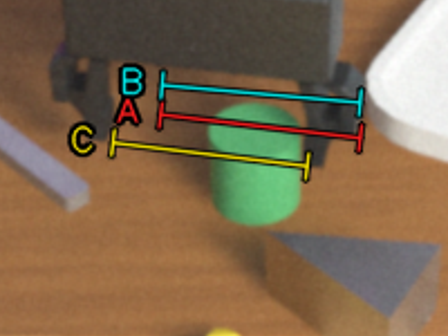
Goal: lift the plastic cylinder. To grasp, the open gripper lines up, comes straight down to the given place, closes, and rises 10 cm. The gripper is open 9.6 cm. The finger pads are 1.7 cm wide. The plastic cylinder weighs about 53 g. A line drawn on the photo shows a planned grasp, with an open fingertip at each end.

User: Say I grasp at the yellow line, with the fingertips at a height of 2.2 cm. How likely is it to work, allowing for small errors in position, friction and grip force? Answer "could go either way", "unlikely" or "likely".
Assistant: likely
